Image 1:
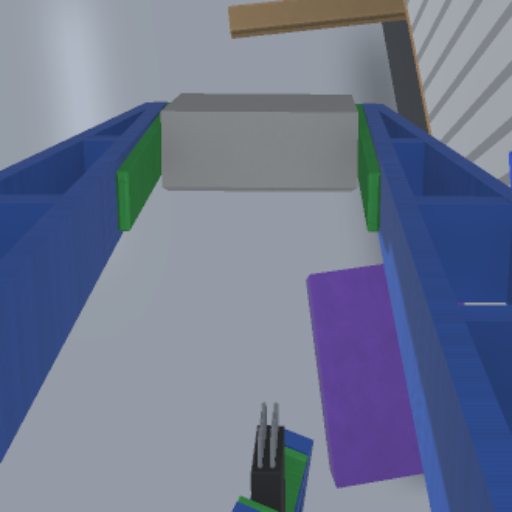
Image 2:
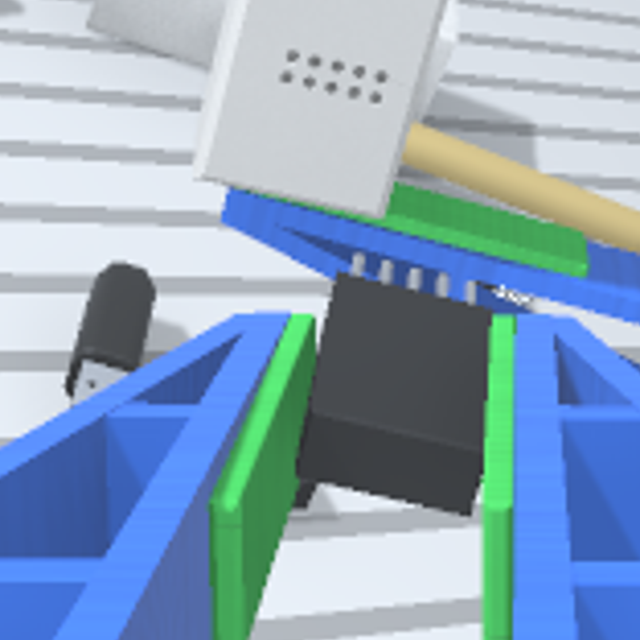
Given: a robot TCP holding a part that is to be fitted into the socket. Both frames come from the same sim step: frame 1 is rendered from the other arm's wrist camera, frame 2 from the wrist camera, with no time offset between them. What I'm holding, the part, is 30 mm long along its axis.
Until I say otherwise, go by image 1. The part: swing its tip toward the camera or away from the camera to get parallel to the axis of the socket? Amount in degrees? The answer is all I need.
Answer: 7° away
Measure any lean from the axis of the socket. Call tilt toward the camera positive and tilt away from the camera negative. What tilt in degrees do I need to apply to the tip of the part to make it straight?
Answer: -7°
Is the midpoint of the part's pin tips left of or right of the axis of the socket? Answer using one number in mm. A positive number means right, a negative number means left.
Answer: -1.7
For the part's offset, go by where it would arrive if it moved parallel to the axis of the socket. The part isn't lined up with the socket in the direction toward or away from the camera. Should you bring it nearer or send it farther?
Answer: Farther
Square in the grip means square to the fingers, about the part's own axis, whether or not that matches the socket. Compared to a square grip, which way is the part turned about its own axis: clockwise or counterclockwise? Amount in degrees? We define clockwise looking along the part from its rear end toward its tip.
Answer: 15° clockwise
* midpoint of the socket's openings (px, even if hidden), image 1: (276, 179)
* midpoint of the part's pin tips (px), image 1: (268, 420)
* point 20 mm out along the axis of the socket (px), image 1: (276, 271)
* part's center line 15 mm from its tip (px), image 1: (268, 480)
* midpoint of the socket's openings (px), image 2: (334, 77)
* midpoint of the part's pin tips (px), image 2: (411, 285)
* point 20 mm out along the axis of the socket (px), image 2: (340, 149)
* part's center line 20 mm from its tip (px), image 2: (398, 397)
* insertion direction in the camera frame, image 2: [-0.11, -0.42, 0.90]
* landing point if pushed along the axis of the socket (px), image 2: (381, 76)
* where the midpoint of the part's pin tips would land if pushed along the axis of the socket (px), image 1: (268, 185)
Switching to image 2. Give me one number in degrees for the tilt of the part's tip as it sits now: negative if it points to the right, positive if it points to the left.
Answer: -7°
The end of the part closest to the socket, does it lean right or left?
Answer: It leans right.
